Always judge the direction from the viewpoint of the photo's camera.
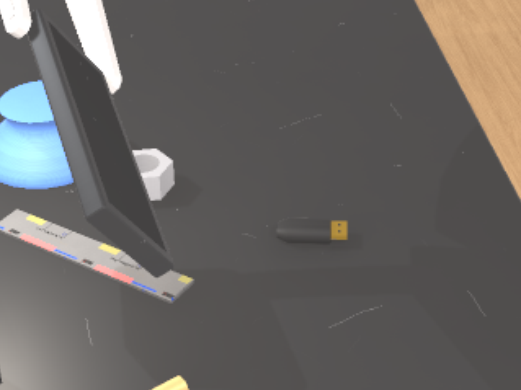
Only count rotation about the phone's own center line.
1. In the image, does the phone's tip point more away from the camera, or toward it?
Toward
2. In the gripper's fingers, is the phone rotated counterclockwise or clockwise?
Clockwise
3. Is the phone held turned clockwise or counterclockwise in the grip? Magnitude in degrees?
11° clockwise
